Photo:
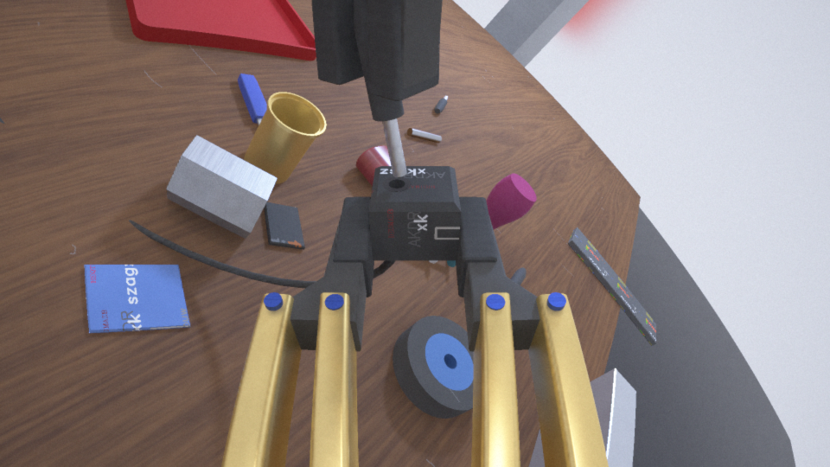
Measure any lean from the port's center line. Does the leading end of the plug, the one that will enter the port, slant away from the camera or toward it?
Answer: toward

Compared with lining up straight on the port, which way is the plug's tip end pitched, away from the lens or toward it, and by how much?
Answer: Toward the lens, 5°

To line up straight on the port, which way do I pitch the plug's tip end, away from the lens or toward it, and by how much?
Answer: Away from the lens, 5°

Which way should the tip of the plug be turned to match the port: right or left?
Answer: Left

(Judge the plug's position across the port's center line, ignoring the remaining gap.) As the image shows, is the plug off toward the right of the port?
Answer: Yes

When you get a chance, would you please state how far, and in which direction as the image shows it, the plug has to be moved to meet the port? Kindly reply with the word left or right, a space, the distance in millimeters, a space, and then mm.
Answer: left 1.0 mm
